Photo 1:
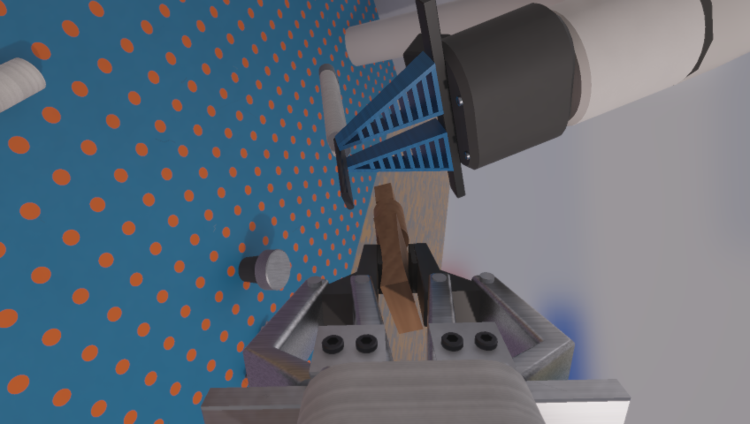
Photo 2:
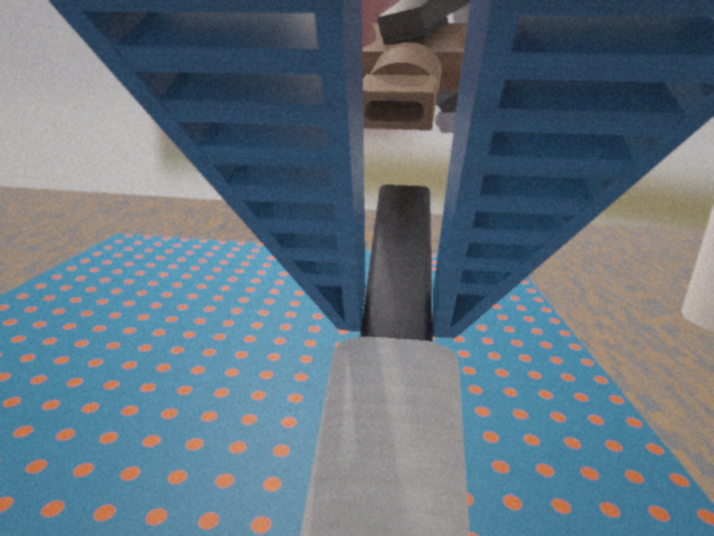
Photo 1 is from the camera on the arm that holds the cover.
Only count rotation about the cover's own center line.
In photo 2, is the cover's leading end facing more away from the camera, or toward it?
toward
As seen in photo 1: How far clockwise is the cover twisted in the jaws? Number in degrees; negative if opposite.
-13
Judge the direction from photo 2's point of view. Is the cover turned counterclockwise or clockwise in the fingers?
clockwise
